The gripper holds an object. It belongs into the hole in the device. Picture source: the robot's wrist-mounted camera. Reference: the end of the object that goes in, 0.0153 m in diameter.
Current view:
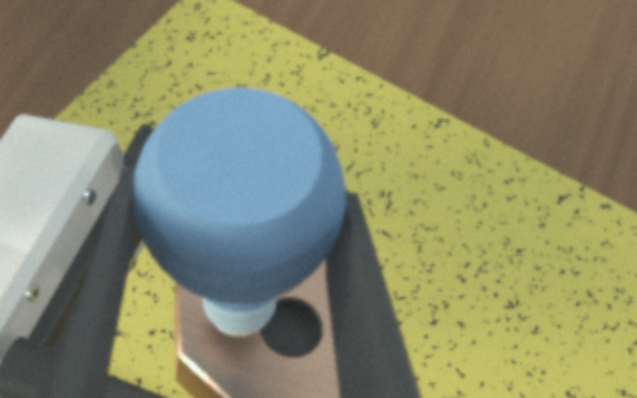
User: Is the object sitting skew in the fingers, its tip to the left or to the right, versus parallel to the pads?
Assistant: right
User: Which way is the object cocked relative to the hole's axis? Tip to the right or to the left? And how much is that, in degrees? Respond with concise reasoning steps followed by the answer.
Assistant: Tip at (239, 308)
50 mm back along its center line: (239, 207)
If it were straight, that would be at (264, 212)
The difference has a component of 25.4 px to the left
At about 4.94 px/mm, that's 25.4 / 4.94 = 5.1 mm
Its rear end leans asin(5.1 / 50) = 6° that way, so its tip points to the right
Answer: right, 6°
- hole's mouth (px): (291, 326)
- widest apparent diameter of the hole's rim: 61 px
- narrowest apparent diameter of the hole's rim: 55 px
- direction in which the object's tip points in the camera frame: [0.01, 0.52, 0.85]
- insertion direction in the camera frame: [-0.09, 0.50, 0.86]
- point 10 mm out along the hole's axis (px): (297, 311)
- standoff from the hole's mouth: 7.7 mm
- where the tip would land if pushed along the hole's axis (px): (236, 320)
